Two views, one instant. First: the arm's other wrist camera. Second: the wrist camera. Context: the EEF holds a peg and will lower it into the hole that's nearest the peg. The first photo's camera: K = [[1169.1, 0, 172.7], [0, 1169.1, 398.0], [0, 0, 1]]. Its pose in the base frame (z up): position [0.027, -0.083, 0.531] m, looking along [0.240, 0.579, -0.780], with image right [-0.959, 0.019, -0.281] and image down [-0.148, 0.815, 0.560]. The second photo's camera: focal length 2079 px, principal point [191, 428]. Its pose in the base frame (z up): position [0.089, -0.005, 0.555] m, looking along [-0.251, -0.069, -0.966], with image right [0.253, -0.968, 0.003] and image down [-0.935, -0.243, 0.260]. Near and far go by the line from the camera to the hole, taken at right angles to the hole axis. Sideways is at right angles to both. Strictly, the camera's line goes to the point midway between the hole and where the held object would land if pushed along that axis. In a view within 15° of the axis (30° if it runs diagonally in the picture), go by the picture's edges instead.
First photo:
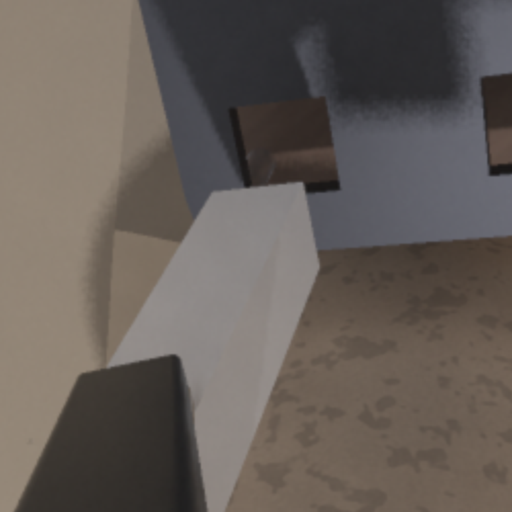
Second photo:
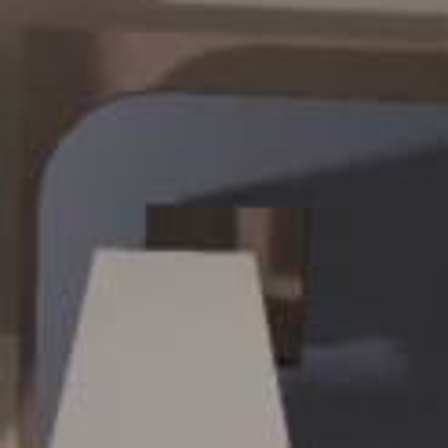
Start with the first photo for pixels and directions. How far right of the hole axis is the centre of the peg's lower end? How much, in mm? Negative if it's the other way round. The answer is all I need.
2.7

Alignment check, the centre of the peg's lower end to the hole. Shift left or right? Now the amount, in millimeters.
Left, 2.7 mm

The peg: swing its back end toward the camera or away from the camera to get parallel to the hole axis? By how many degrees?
0°

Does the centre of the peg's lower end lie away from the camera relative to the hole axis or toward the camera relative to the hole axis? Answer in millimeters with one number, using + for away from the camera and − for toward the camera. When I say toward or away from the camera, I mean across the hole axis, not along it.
3.4

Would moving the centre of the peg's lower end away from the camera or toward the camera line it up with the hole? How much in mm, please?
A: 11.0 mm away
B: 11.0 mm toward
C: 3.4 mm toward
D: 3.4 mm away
C

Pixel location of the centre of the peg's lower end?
[266, 229]

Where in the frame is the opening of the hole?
[284, 149]

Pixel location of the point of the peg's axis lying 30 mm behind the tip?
[207, 350]

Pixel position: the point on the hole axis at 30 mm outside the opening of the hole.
[233, 247]

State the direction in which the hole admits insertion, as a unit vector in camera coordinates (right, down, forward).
[0.28, -0.56, 0.78]

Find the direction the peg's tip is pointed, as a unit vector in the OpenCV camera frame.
[0.28, -0.56, 0.78]

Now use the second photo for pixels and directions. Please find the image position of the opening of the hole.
[224, 286]

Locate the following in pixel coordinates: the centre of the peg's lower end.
[173, 328]

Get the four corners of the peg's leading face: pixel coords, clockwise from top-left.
[96, 249], [253, 253], [248, 406], [93, 402]

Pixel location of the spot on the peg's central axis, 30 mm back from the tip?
[170, 428]

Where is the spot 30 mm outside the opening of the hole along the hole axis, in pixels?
[232, 367]

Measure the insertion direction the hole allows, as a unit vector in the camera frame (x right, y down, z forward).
[0.00, -0.26, 0.97]

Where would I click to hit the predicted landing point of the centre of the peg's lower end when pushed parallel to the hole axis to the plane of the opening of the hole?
[174, 287]

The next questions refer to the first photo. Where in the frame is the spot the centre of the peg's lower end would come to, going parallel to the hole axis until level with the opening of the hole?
[291, 177]

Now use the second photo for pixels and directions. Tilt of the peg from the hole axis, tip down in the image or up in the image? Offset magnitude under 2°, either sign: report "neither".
neither

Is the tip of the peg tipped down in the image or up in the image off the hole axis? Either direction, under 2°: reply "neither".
neither
